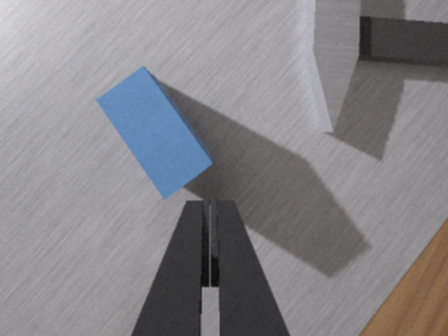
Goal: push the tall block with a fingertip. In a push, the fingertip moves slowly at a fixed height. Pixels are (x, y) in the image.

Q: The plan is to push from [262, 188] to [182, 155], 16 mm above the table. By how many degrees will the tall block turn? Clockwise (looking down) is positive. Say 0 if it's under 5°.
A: 12
